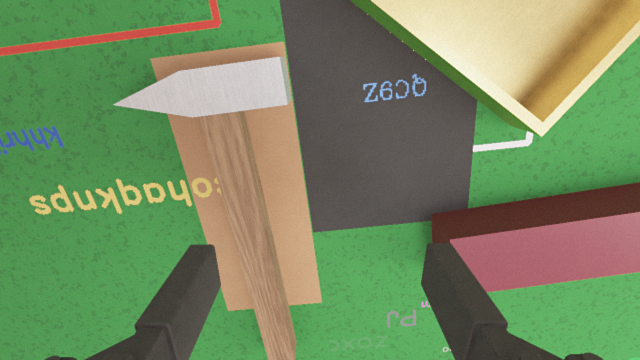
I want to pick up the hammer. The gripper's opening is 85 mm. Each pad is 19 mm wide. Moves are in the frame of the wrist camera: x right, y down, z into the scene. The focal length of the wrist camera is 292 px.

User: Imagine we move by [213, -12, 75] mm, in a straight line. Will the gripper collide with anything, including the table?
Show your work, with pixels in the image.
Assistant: Path of the gripper's tip: [320, 265] to [638, 214]
Height above the table: 78 mm to 5 mm
After 145 mm, a finger hits the bar at [626, 242].
Answer: Yes.
